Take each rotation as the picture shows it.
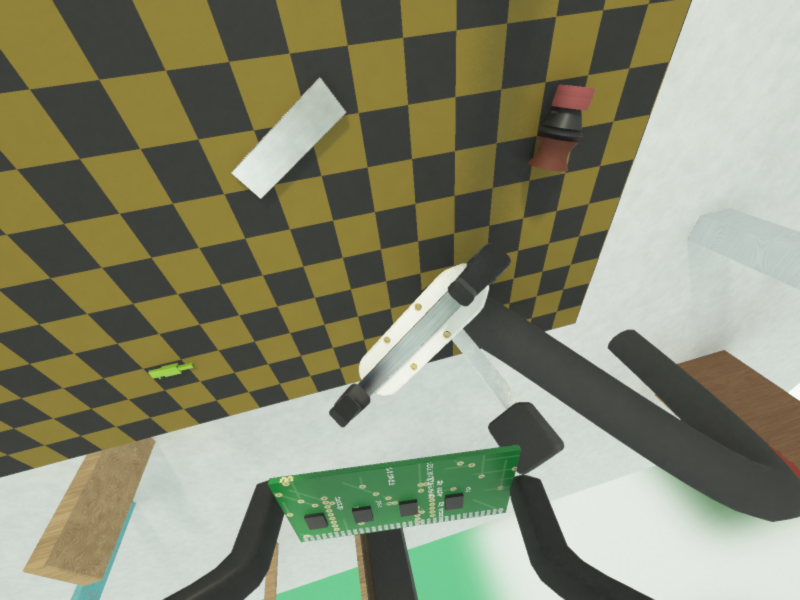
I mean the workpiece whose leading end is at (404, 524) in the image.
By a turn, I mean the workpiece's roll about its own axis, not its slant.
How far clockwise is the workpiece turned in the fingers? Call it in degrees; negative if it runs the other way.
-5
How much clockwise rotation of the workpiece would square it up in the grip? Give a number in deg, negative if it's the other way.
+5
